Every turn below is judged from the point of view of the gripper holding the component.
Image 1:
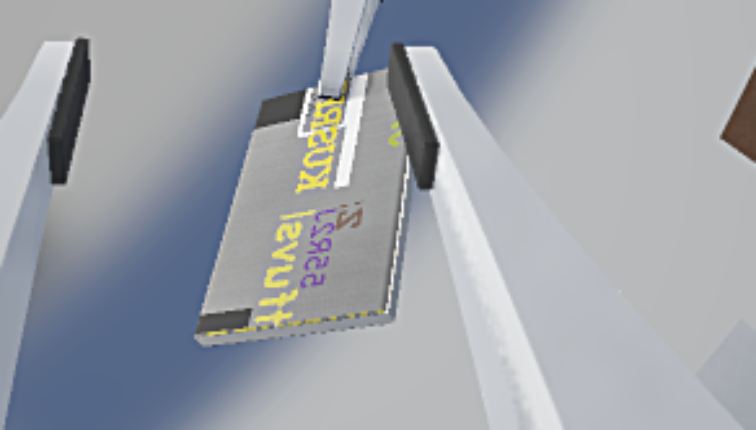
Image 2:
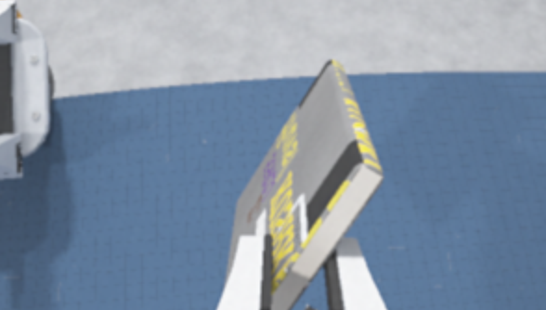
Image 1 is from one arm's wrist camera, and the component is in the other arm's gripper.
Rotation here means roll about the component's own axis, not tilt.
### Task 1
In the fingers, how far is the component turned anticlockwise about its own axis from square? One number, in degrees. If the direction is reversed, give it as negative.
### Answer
-30
